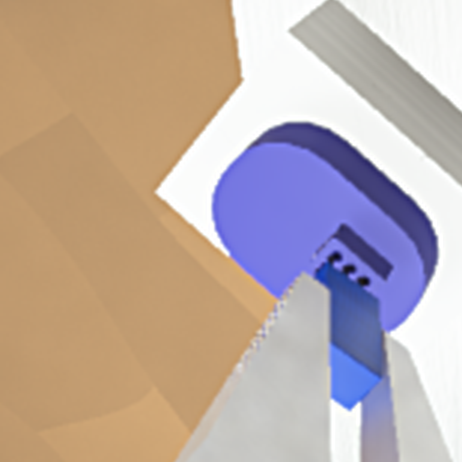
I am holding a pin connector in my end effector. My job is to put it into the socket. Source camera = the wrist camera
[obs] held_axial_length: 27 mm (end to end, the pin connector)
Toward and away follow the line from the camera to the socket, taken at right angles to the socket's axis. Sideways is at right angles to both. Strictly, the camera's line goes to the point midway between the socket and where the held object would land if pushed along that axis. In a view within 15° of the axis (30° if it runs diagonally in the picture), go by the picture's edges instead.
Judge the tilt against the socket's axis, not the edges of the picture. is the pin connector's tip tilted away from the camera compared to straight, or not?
yes
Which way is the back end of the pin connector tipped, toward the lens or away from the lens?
Toward the lens
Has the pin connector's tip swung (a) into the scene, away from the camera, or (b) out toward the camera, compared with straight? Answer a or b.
a
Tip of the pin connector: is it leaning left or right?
Left.
